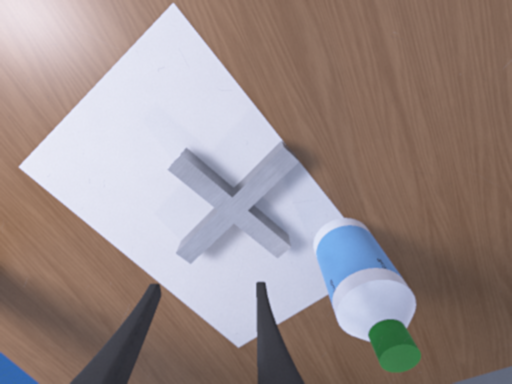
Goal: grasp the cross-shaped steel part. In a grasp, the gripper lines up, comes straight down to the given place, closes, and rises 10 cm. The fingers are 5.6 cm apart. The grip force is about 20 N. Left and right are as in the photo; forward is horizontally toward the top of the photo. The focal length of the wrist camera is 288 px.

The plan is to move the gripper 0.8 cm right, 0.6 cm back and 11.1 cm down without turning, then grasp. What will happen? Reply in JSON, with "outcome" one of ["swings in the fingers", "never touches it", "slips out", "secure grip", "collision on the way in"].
{"outcome": "never touches it"}

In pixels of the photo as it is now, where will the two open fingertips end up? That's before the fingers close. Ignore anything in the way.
(204, 211) and (263, 210)

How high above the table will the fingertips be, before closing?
2.9 cm
